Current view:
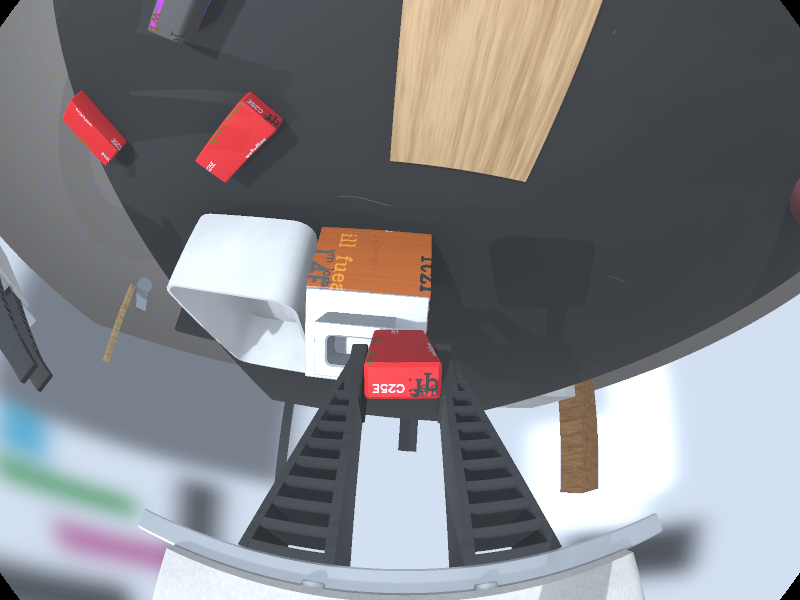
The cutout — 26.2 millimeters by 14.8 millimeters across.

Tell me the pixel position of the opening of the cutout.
(352, 352)

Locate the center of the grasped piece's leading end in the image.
(398, 342)

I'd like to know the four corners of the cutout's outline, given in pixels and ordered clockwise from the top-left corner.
(326, 335), (380, 340), (378, 369), (326, 364)

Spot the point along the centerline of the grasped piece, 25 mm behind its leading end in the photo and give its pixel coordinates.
(400, 357)

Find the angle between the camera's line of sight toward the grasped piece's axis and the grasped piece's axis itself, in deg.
13

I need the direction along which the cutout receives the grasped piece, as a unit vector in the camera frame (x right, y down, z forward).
[0.00, -0.13, 0.99]

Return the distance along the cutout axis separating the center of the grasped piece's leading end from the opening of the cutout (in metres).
0.003

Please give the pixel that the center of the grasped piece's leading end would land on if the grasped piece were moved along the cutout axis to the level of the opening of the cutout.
(398, 340)

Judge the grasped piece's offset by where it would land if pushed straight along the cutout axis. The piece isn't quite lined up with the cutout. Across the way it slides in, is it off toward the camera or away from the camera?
toward

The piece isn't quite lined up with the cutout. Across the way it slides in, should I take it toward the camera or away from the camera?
away

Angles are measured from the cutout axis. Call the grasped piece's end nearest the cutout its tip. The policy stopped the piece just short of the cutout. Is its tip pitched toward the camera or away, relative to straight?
Its tip is pitched away from the camera.

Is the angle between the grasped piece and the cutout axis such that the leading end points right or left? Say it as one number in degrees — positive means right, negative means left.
-1

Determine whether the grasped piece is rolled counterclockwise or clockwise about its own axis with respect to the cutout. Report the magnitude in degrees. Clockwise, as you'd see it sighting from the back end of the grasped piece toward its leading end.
4 deg counterclockwise

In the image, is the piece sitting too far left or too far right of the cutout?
Right

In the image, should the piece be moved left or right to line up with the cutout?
Left

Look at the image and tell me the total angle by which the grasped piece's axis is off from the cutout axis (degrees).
3
